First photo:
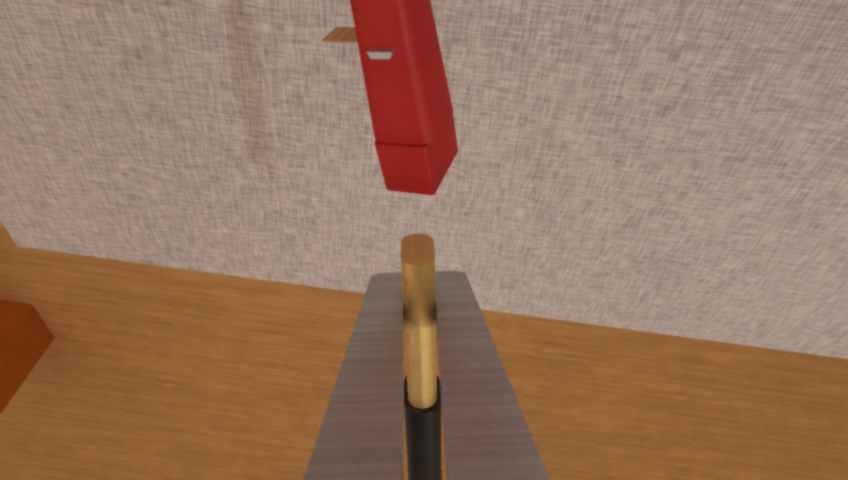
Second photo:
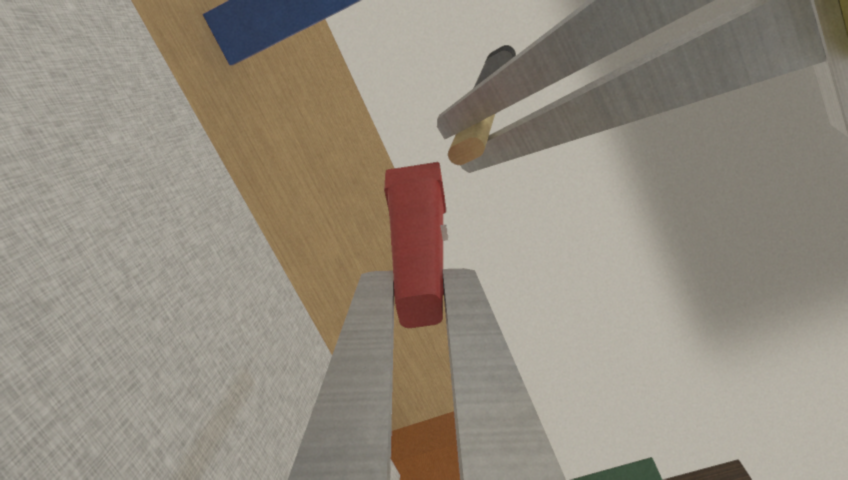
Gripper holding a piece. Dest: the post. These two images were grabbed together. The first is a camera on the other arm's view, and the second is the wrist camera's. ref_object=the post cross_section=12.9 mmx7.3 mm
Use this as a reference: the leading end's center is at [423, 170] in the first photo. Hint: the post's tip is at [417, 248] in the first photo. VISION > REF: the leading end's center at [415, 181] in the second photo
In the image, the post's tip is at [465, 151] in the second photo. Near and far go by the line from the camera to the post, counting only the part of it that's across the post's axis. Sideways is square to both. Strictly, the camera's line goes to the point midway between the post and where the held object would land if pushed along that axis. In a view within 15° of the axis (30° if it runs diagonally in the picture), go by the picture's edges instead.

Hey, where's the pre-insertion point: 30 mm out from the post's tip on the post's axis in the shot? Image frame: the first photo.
[413, 113]
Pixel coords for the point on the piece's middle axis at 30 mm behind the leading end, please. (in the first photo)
[399, 44]
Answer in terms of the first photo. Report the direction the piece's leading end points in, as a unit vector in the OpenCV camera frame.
[0.16, 0.72, 0.67]
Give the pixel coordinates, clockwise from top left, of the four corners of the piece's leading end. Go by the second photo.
[384, 169], [439, 160], [444, 193], [391, 201]
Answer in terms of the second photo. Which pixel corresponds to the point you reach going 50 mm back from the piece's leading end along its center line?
[418, 277]
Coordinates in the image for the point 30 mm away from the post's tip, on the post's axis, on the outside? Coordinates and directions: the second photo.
[449, 193]
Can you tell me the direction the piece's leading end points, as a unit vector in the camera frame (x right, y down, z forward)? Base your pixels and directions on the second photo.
[-0.03, -0.56, 0.83]
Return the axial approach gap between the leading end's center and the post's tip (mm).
11 mm
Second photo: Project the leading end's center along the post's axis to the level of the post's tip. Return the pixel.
[422, 166]
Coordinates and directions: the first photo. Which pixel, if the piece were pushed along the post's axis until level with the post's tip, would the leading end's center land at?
[424, 213]
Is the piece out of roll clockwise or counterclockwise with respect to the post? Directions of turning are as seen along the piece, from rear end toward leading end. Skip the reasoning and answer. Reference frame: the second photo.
clockwise
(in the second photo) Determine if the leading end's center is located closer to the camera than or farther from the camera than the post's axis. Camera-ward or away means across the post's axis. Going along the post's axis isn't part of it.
farther
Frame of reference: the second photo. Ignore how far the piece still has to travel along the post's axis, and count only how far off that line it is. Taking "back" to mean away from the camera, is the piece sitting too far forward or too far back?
too far back
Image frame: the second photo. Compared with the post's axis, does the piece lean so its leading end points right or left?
left
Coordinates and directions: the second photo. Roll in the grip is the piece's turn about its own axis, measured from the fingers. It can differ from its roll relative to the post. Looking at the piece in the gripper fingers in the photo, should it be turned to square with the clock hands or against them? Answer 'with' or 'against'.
with
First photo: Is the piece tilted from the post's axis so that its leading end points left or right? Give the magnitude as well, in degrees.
right, 8°
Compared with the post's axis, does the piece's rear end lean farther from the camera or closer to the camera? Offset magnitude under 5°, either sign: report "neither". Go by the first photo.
closer
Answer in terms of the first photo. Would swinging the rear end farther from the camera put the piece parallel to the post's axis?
yes
